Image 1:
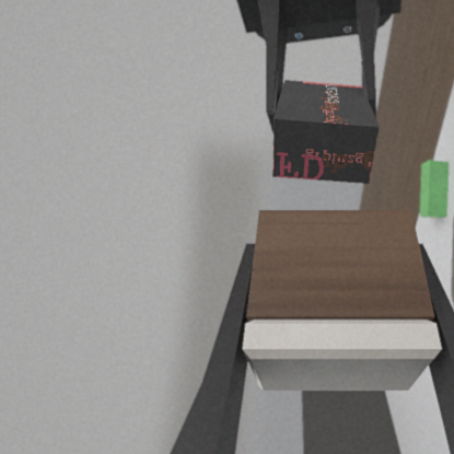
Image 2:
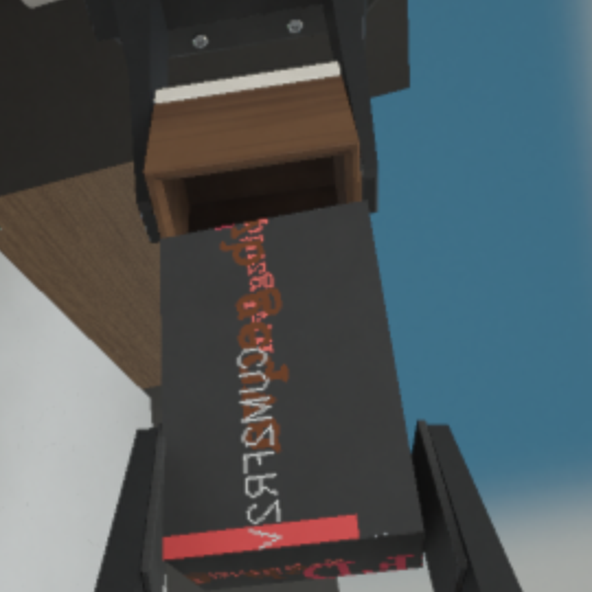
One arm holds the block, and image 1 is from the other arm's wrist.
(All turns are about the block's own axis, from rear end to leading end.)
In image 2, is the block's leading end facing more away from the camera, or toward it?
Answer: Away

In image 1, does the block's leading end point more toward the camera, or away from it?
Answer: Toward

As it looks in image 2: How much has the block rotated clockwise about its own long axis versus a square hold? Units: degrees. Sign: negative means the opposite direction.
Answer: -11

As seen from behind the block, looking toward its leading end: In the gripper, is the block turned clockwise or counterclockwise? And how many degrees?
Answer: 11° counterclockwise
